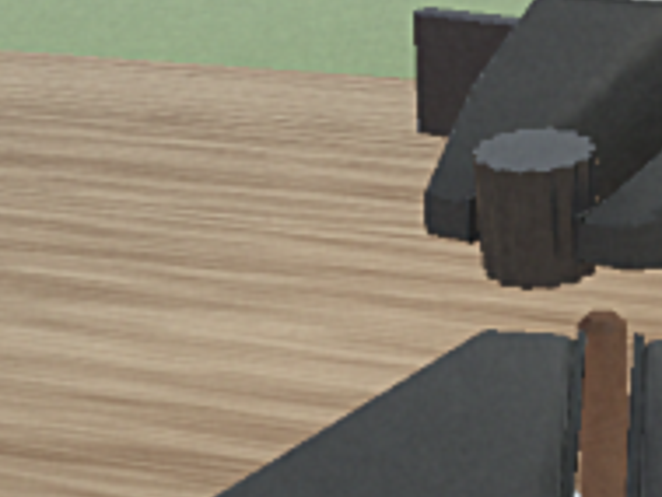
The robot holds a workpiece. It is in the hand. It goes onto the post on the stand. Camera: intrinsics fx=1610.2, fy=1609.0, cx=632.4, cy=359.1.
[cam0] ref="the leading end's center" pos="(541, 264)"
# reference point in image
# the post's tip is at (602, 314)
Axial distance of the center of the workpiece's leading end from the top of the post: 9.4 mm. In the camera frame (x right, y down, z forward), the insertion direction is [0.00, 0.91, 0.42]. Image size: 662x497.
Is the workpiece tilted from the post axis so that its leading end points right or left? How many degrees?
right, 2 degrees
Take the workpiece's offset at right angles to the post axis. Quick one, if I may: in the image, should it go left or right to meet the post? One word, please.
right
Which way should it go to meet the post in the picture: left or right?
Right
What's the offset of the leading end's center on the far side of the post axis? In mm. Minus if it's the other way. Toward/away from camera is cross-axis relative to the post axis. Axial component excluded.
-4
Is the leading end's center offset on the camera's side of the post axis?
yes
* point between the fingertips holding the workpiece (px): (522, 231)
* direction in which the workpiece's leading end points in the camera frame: [0.03, 0.88, 0.47]
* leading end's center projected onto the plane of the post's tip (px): (543, 327)
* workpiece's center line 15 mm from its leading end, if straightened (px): (538, 160)
